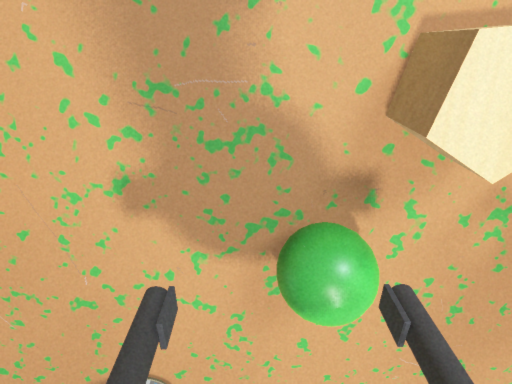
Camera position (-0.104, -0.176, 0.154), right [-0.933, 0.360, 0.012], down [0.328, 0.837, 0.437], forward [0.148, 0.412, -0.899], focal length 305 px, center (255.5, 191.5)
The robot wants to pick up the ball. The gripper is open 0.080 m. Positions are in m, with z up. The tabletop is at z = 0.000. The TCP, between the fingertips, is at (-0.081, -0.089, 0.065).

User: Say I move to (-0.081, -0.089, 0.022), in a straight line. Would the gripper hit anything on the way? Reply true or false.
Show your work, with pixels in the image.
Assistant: Path of the gripper's tip: (278, 296) to (272, 235)
Height above the table: 0.065 m to 0.022 m
After 0.020 m, a finger hits the ball at (362, 272).
Answer: true
